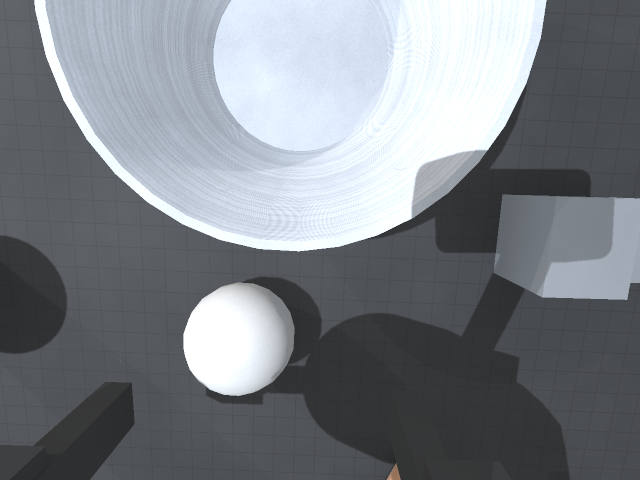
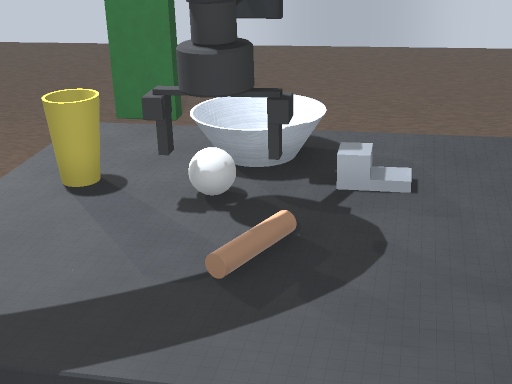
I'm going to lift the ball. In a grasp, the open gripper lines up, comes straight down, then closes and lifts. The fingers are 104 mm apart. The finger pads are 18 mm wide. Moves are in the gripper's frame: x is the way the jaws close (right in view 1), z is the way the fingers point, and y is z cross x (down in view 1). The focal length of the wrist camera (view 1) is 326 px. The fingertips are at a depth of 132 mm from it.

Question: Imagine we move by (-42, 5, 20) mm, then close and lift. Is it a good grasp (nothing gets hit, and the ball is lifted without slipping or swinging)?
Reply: No.

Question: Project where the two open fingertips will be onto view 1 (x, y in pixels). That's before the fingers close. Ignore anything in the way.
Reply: (68, 382) and (289, 389)
